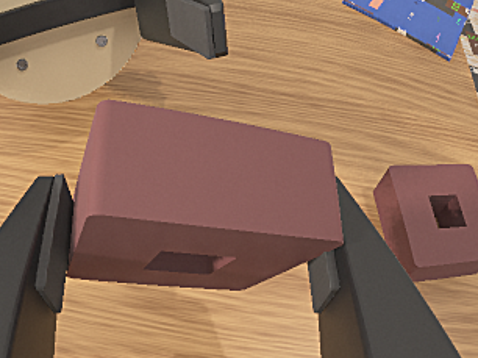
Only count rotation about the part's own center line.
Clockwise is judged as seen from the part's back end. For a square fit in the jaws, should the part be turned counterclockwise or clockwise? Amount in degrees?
Counterclockwise, 19 degrees

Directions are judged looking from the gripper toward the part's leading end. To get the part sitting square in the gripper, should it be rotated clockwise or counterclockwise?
Counterclockwise
